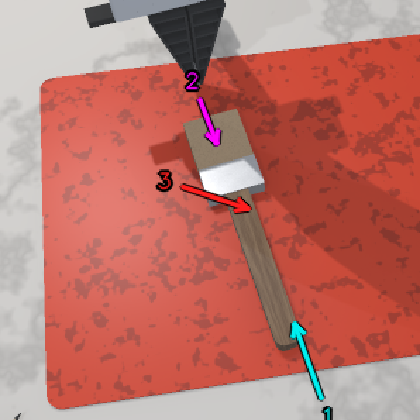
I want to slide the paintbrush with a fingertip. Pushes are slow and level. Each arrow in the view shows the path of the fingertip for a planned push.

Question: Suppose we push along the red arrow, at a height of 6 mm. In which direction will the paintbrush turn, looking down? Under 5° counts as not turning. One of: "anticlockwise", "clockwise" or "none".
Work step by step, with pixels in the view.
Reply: The push goes from (182, 186) to (248, 208).
In the view, it goes mostly right.
The center of mass is at (239, 202).
The push's line passes through the center of mass.
Pushing right, through the center of mass, slides it with almost no turn.
Answer: none
